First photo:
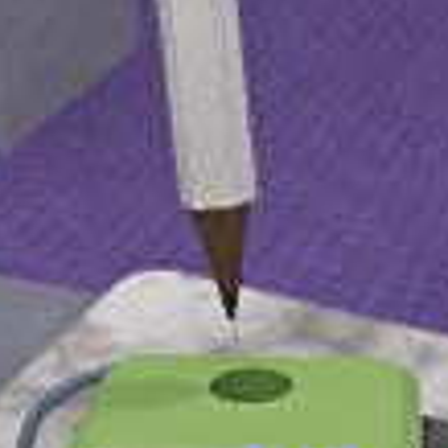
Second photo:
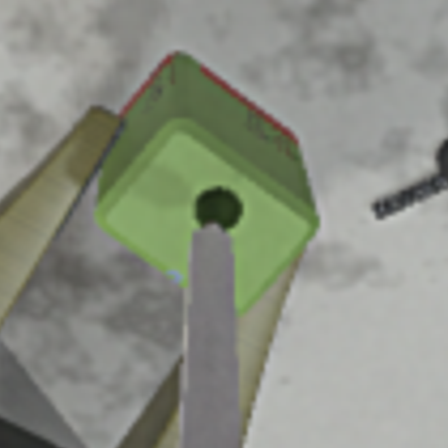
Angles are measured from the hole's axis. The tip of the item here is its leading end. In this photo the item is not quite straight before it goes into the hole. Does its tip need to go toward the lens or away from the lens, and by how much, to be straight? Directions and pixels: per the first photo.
Away from the lens, 4°
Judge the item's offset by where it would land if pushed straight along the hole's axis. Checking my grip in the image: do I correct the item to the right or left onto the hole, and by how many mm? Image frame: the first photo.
Right, 1.9 mm
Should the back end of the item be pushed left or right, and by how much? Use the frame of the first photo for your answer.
Right, 4°
